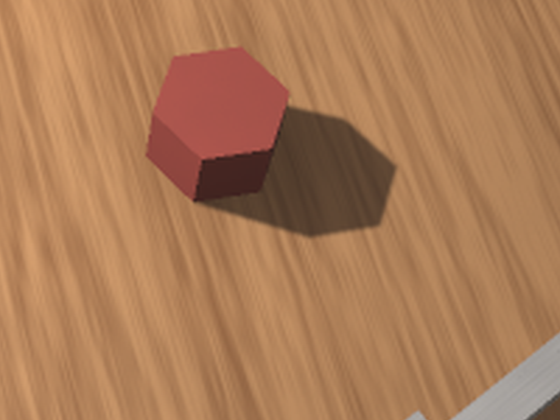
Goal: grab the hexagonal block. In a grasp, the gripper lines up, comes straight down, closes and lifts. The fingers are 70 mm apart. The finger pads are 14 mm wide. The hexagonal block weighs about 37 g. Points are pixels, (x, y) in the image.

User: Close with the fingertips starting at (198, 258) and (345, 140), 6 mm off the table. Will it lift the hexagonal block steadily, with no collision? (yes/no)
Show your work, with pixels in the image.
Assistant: Way in: clear.
The fingers overlap it by 23 mm from their tips.
They only catch its edge, so the first finger pushes it aside.
Answer: no
